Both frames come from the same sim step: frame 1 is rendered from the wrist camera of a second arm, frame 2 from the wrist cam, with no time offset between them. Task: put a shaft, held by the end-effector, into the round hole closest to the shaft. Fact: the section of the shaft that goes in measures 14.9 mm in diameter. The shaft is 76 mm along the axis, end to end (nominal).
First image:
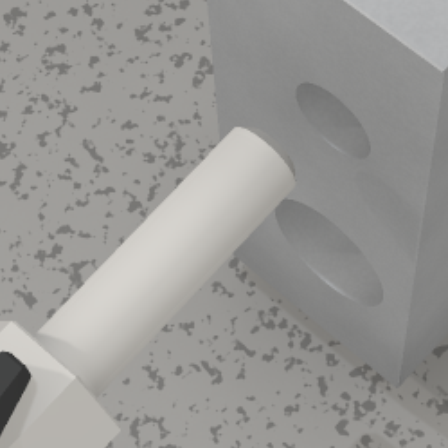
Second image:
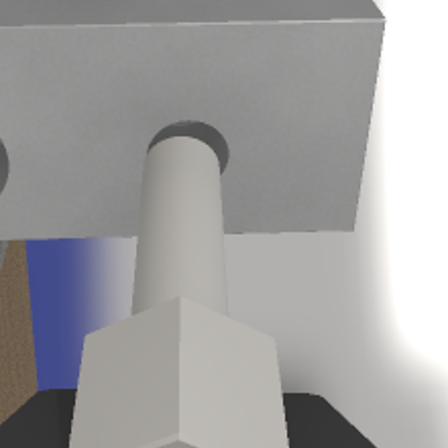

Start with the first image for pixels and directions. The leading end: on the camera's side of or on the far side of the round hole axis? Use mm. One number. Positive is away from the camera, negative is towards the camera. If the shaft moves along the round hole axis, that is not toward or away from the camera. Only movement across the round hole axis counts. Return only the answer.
4
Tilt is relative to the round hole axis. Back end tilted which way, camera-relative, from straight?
Away from the camera.
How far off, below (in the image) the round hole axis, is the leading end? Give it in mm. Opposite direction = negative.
-4
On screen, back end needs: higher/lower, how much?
Higher, 2°
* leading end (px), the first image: (271, 150)
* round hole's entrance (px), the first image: (332, 121)
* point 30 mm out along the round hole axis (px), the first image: (217, 236)
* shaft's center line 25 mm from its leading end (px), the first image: (175, 251)
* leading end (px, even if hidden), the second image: (181, 163)
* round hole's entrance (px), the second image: (187, 156)
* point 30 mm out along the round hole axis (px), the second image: (198, 244)
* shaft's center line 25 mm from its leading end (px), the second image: (180, 243)
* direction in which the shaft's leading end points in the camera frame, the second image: [0.03, -0.54, 0.84]
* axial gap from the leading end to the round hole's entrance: 11 mm
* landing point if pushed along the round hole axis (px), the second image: (178, 136)
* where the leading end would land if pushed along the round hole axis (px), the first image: (311, 111)
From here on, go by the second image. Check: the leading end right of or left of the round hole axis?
left
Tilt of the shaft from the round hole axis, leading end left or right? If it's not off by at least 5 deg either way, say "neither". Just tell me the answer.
neither
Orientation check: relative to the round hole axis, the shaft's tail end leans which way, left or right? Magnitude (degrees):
left, 4 deg
